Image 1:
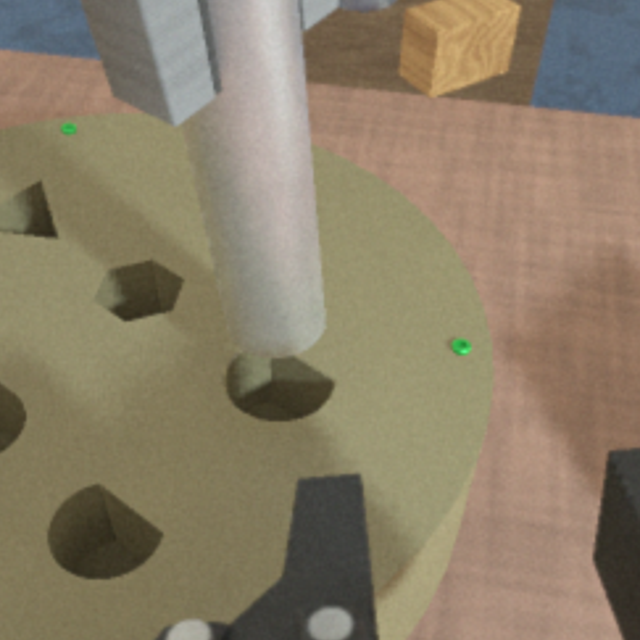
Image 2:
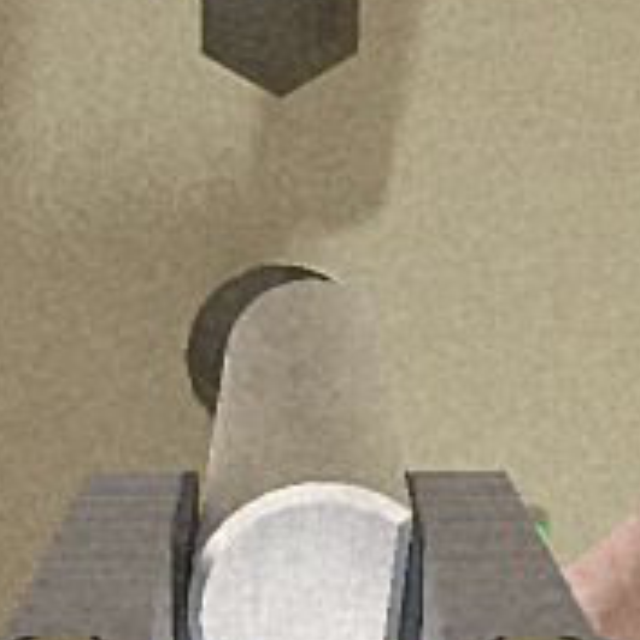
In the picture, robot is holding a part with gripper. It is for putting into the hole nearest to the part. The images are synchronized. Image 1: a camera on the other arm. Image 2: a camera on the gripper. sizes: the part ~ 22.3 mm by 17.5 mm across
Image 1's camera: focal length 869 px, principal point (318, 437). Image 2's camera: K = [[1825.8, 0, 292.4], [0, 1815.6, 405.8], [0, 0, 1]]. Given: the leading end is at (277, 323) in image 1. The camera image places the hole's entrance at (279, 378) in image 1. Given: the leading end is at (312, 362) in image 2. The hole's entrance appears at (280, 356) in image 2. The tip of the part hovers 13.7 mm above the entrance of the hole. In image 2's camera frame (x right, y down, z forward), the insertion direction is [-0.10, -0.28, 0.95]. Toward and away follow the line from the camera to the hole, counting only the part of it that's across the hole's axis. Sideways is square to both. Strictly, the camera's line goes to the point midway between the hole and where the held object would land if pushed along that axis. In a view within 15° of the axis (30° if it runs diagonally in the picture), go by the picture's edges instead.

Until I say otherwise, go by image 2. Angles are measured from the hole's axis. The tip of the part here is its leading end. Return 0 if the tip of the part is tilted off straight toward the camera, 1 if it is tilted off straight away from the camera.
1
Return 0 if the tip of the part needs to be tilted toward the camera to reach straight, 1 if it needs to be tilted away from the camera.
0
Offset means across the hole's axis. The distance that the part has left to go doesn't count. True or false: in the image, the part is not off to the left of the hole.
True
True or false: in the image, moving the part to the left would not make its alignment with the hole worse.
True
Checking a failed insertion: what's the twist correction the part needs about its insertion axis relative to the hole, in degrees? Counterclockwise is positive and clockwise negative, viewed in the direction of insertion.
6°
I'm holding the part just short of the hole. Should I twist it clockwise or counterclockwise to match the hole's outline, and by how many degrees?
Counterclockwise, 6 degrees.
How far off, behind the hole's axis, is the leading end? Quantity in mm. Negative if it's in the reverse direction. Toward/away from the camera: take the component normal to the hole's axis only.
-2
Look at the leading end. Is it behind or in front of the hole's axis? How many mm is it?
2 mm in front
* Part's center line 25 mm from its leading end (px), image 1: (264, 239)
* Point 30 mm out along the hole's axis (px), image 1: (277, 280)
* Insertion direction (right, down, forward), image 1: [-0.02, 0.62, 0.78]
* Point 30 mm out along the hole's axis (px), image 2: (303, 420)
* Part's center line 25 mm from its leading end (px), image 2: (314, 413)
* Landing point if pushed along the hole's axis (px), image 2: (300, 336)
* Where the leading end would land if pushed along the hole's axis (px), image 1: (278, 365)
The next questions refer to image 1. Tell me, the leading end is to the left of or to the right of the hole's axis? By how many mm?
0 mm
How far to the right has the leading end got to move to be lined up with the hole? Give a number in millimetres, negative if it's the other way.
0
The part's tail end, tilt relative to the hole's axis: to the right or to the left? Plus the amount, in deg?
5° left
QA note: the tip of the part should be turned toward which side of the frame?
Left
